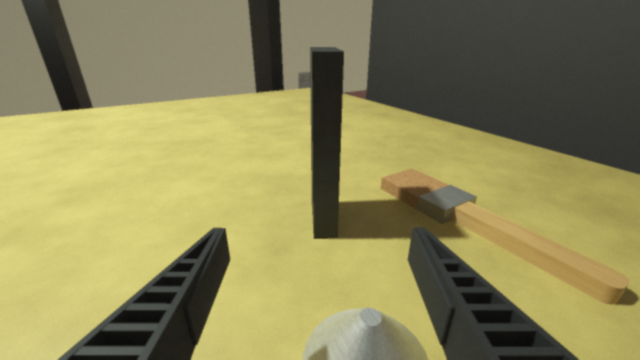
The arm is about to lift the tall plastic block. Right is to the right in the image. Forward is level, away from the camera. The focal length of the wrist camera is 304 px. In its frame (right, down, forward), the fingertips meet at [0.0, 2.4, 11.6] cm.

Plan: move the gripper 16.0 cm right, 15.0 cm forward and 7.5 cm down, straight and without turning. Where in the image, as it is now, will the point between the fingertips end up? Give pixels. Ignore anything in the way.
[490, 208]

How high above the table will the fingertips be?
-1.1 cm

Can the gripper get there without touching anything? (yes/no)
no
